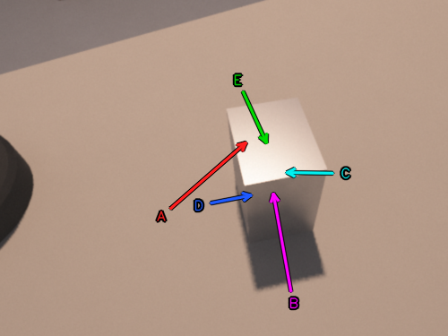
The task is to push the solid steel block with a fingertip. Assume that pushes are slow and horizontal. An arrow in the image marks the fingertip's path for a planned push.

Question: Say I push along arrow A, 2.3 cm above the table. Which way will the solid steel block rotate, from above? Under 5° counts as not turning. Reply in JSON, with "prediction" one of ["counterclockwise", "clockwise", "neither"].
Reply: {"prediction": "clockwise"}
